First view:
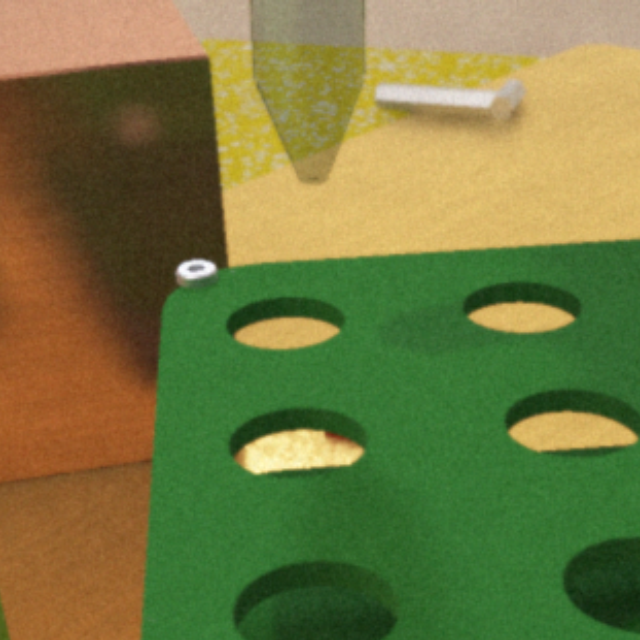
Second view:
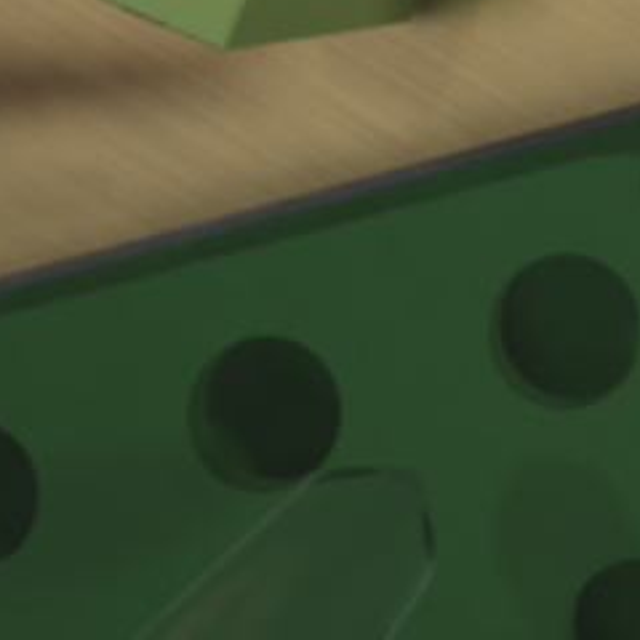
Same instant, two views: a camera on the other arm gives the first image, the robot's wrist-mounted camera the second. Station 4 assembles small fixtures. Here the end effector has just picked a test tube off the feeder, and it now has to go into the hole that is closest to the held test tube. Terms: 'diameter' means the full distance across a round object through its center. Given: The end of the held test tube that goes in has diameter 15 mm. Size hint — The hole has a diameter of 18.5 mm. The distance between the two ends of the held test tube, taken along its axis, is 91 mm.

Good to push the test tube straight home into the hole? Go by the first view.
Not yet. Swing the test tube's tail end 5° closer to the camera, pivoting on its tip. Shift the test tube 5.3 mm left and 8.5 mm farther from the camera. Then guide it straight in.
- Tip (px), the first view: (313, 181)
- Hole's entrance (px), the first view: (285, 321)
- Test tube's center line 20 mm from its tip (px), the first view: (308, 25)
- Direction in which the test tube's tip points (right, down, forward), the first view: [0.02, 0.85, 0.53]
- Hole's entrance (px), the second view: (564, 331)
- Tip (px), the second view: (407, 485)
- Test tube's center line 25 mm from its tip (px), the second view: (283, 627)
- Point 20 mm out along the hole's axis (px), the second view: (497, 395)
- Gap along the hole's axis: 24.6 mm
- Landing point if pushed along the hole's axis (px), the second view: (505, 391)
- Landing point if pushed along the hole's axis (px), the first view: (321, 344)
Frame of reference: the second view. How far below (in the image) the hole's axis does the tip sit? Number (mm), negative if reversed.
+7.1
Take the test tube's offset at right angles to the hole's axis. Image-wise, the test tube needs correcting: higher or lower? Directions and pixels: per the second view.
Higher
